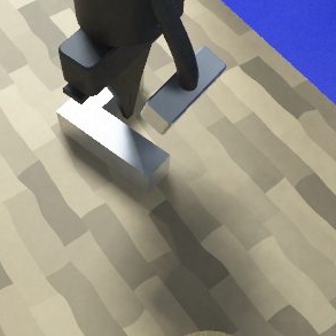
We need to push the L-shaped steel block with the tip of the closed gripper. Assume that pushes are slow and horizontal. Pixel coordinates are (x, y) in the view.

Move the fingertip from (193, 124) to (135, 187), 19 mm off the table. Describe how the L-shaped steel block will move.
It slides, and turns clockwise by about 30° (seen from above).
